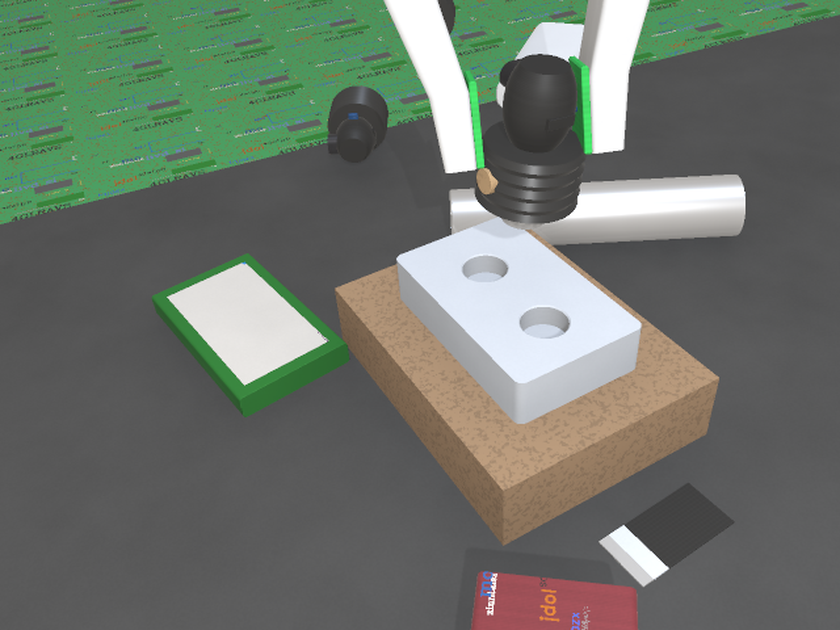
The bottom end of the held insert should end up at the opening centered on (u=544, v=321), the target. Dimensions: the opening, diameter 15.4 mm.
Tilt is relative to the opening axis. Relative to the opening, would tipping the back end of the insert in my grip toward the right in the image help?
No
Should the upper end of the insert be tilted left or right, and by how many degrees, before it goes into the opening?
Left, 6 degrees
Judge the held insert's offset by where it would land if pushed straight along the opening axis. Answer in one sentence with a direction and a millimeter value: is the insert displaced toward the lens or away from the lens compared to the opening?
It is displaced 12 mm away from the lens.
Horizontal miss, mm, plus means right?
-8 mm
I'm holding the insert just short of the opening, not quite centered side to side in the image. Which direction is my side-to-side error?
Leftward.
